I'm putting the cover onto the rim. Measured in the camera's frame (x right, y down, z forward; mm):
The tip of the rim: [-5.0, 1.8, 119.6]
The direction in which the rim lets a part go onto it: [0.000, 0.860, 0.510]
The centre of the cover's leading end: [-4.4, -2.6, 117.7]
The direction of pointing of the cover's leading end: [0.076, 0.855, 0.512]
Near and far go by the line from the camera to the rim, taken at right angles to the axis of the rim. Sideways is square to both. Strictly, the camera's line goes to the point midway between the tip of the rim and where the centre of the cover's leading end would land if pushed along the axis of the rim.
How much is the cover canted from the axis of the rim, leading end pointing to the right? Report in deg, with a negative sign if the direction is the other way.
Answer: 4

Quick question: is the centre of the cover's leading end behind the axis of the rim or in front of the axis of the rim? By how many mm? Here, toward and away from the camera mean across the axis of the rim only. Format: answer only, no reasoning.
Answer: behind, 0.6 mm

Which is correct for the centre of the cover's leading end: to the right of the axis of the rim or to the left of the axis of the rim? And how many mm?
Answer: right, 0.6 mm

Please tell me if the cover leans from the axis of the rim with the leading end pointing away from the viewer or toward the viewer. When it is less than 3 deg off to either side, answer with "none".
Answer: none
